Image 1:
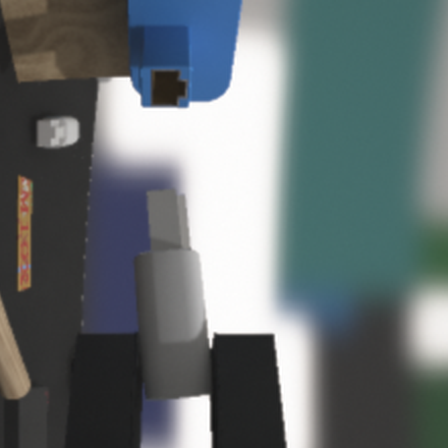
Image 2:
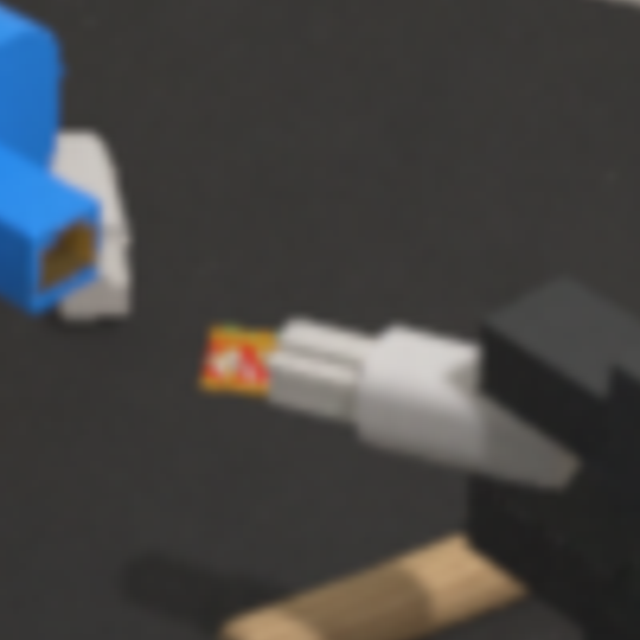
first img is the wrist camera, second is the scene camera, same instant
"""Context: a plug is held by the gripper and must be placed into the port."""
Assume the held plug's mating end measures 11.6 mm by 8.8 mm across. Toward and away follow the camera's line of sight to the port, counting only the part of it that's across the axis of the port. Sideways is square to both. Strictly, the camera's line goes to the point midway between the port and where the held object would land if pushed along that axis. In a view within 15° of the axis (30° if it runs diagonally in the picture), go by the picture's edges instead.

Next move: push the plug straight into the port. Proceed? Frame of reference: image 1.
Not yet. Tilt the plug's back end 6° left and 15° toward the camera, pivoting on its tip. Shift the plug 3.8 mm toward the camera. Then push it straight in.
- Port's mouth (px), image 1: (165, 88)
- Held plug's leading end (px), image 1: (161, 200)
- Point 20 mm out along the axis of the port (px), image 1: (163, 131)
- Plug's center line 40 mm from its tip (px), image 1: (176, 371)
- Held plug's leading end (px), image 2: (284, 361)
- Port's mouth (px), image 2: (68, 257)
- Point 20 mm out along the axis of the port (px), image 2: (162, 311)
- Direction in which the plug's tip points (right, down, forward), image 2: [-0.88, -0.17, 0.44]
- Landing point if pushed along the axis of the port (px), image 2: (85, 248)
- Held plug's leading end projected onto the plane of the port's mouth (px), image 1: (165, 98)
